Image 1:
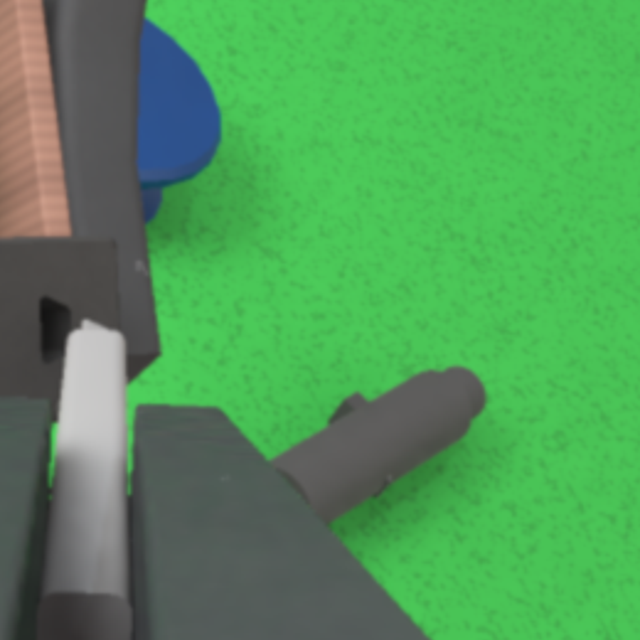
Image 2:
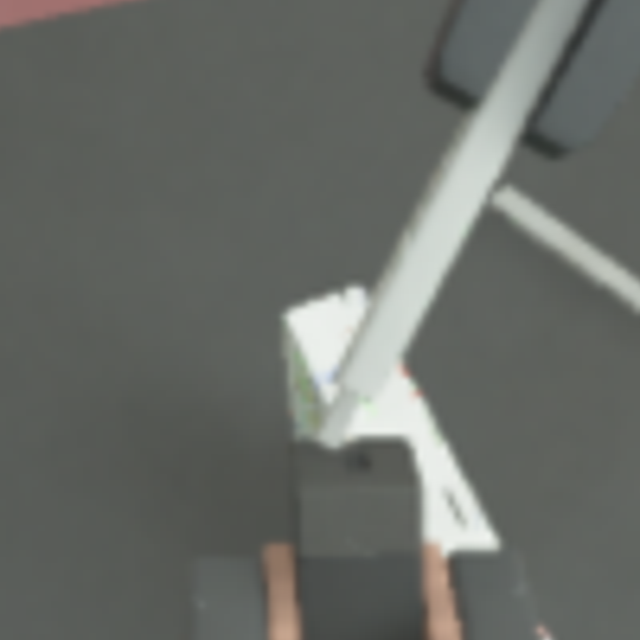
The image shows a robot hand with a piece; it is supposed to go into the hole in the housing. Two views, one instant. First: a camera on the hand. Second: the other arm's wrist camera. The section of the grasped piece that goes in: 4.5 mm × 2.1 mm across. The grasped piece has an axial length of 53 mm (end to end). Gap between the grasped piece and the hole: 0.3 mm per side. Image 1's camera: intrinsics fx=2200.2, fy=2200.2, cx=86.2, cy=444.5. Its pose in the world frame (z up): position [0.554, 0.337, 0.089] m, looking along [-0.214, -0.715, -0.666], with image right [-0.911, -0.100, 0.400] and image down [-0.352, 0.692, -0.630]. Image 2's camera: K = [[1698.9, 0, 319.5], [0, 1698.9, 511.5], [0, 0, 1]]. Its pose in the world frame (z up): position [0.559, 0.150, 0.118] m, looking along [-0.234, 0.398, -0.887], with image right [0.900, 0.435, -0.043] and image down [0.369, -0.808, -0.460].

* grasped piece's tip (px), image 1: [96, 348]
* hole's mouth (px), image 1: [56, 329]
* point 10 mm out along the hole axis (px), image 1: [124, 326]
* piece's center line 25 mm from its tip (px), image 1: [91, 464]
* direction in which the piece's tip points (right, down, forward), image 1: [0.02, -0.34, 0.94]
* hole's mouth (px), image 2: [354, 461]
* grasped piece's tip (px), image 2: [324, 443]
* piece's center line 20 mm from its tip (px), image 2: [428, 245]
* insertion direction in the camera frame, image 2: [0.02, 0.93, 0.38]
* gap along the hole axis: 1.2 mm
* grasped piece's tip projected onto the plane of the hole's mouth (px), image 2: [324, 456]
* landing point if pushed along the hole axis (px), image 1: [88, 348]

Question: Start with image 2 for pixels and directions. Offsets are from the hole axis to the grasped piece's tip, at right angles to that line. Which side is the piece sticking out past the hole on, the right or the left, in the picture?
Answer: left

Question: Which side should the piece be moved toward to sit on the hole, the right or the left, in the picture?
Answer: right

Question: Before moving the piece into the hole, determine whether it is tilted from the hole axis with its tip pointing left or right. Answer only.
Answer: left

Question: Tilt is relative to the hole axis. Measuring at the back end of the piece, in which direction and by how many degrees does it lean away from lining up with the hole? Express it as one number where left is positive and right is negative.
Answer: -29°

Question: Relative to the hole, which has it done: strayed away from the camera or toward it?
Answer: away

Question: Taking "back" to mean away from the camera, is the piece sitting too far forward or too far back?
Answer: too far back

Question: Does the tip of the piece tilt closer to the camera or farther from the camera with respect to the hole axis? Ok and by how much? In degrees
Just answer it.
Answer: 21 degrees closer

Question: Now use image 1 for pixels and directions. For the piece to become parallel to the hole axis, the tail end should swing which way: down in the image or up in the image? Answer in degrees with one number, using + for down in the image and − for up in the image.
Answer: -17

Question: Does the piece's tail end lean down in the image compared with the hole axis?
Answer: yes
